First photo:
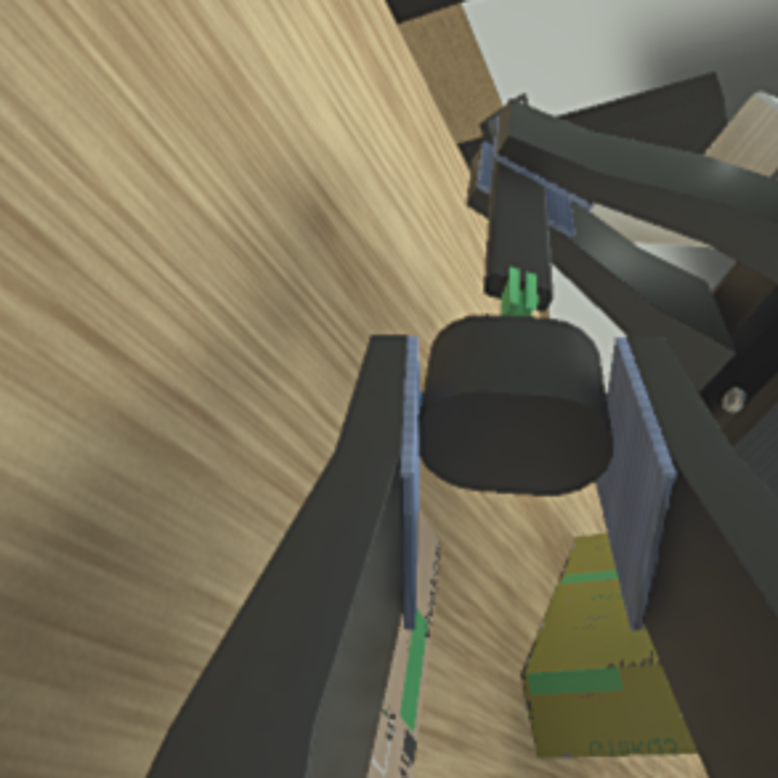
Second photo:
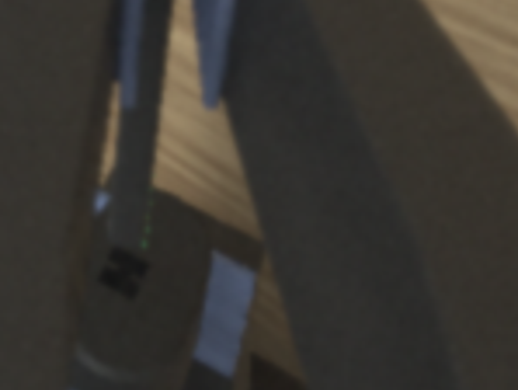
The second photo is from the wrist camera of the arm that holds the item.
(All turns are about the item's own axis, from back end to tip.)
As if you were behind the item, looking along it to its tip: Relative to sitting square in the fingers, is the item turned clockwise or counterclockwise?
clockwise
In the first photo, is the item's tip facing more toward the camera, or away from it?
toward
